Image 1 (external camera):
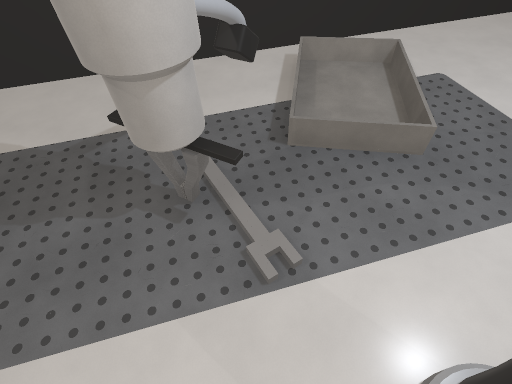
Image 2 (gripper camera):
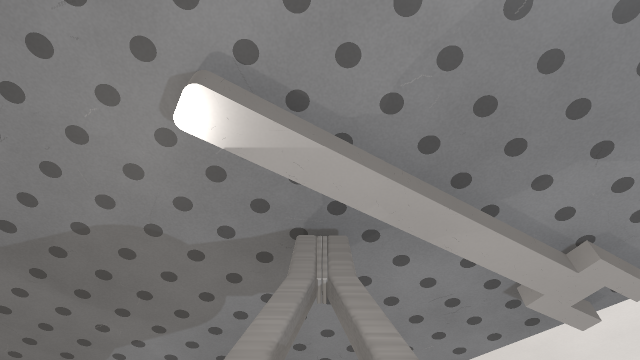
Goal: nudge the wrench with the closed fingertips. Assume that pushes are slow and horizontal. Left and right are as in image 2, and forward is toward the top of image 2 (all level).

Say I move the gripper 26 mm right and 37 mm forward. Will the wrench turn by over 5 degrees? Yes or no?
Yes

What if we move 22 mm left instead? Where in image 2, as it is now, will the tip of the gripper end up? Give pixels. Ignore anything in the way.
(259, 247)
